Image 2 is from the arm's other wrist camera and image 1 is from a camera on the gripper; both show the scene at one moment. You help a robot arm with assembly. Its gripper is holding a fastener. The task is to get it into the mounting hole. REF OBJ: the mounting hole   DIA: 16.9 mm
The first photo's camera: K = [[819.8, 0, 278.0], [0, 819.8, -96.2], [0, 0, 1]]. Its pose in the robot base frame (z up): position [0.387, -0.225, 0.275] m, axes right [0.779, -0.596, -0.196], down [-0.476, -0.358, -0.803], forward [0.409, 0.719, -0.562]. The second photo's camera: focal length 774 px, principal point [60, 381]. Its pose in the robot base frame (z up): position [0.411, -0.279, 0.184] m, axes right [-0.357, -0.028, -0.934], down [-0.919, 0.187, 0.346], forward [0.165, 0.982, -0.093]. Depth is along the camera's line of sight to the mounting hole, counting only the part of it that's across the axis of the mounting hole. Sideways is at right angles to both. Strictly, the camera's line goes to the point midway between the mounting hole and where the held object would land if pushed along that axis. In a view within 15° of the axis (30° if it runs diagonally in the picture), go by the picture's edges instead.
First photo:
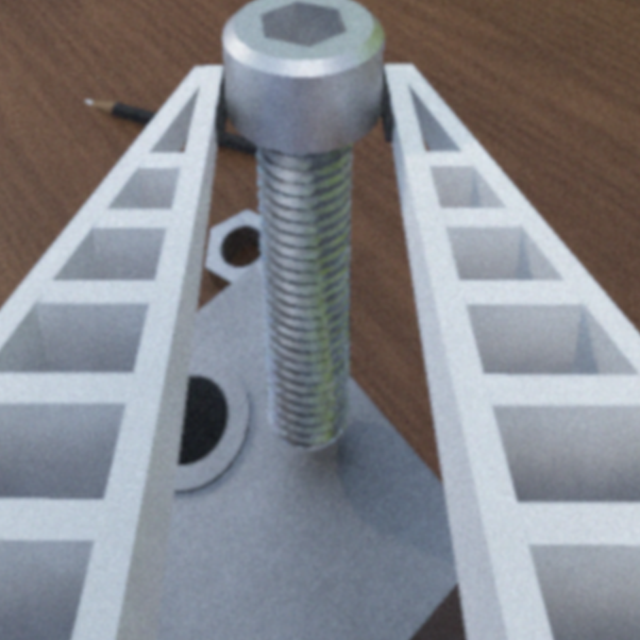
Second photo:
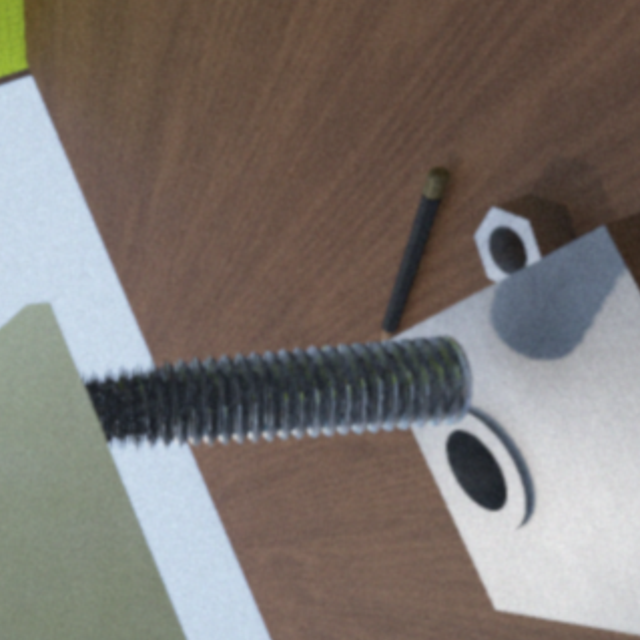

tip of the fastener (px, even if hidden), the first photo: [307, 413]
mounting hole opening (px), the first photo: [188, 418]
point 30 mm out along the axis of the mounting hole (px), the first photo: [146, 344]
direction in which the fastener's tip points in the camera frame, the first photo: [0.02, 0.93, 0.36]
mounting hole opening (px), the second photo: [475, 470]
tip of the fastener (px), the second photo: [451, 379]
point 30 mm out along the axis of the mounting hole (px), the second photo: [335, 526]
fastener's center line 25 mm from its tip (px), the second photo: [305, 392]
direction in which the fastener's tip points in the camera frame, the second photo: [0.99, -0.09, -0.04]
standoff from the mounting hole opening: 7.5 mm
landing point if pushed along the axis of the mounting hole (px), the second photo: [490, 364]
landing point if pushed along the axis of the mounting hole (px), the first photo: [314, 430]

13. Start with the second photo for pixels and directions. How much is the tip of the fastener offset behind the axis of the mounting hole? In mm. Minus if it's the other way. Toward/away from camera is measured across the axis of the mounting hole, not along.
-20.5

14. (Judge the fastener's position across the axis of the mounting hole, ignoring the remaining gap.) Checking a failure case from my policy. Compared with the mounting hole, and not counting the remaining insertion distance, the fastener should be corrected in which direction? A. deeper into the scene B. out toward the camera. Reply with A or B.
A

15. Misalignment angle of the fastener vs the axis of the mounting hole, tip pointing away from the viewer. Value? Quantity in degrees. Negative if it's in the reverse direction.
-4

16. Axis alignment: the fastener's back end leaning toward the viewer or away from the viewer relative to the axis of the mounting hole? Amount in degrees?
4° away
